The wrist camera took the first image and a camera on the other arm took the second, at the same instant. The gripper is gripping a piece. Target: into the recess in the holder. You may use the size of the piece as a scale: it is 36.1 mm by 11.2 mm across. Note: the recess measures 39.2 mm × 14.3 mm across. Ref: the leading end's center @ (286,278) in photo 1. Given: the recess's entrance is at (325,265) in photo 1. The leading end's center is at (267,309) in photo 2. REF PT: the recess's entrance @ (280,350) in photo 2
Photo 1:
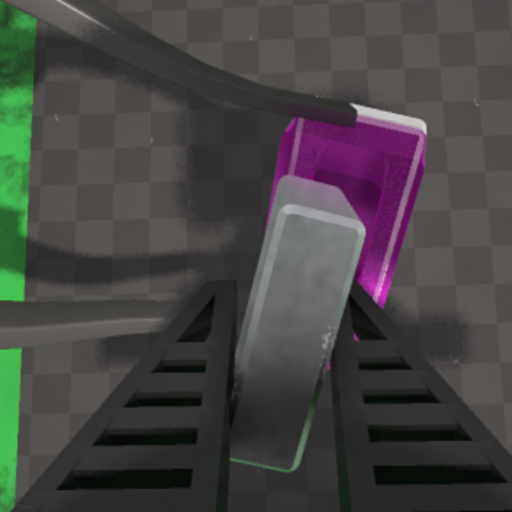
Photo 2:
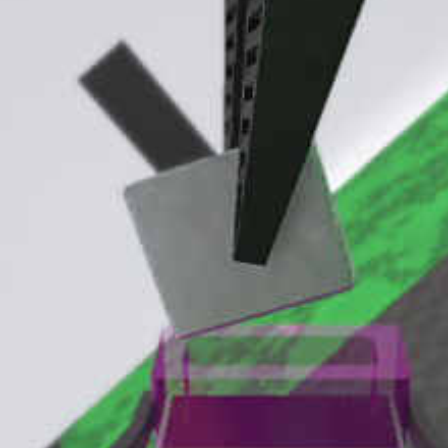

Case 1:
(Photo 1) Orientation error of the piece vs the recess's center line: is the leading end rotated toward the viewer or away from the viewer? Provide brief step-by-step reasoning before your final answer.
If it were straight, the piece would be seen about 35° from end-on
It's seen about 17° from end-on
Its tail end leans 35 - 17 = 18° toward the viewer, so its leading end points away from the viewer
So: away
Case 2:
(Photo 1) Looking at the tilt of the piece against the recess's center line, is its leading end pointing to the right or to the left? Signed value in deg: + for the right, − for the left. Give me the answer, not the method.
-8
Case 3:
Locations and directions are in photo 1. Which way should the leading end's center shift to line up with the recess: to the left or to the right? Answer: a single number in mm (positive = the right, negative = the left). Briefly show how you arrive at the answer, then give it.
Leading end at (286,278), recess at (325,265)
Gap along the axis ≈ 11.4 mm
Pushed straight in, it lands at (299,247)
Its miss has a component of 31.2 px to the left
Scale that way ≈ 5.19 px/mm
Offset = 31.2 / 5.19 = 6.0 mm
So: 6.0
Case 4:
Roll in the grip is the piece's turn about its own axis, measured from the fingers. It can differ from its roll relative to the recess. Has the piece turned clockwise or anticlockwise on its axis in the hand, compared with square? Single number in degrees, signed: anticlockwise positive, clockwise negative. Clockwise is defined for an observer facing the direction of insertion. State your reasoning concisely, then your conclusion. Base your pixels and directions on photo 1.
Across its leading end, its midline runs from (261,272) to (312,284)
Square in the fingers, that would run from (260,279) to (312,278)
So it's rolled about 15° clockwise
So: -15
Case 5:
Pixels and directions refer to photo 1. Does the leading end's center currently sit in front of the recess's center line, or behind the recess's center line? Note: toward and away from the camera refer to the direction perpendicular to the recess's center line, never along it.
in front
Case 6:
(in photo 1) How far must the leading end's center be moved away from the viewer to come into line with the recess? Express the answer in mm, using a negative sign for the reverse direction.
1.9
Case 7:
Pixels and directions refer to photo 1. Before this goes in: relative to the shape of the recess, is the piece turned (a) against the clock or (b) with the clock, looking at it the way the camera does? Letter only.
b
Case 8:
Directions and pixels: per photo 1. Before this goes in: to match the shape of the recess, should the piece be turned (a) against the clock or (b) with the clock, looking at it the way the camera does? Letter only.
a
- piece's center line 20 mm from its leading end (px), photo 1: (288,319)
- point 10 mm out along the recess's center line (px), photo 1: (317,294)
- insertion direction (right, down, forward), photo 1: [0.21, -0.47, 0.86]
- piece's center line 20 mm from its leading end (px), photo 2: (233,209)
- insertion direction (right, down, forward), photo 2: [0.00, 0.88, 0.47]
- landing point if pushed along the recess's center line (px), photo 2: (267,362)
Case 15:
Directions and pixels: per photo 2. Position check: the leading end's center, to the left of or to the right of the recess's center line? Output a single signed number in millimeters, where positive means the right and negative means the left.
-2.6
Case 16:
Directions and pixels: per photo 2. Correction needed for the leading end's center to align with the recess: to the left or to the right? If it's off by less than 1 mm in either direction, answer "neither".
right
